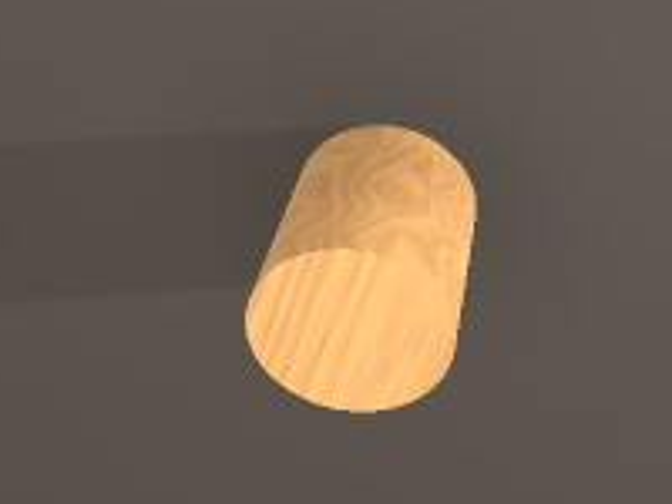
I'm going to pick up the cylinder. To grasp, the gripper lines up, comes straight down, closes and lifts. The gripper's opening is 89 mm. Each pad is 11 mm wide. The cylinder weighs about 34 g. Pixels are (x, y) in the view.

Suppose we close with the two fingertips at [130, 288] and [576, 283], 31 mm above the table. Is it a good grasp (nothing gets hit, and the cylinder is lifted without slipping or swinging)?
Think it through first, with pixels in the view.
Way in: clear.
The fingers overlap it by 15 mm from their tips.
Width at the pads: 39 mm
Once gripped, the pads press on it head-on.
Weight: about 34 g
Center of mass: [371, 263], 0 mm horizontally from the middle of where it's gripped
The pads can hold that.
Answer: Yes.
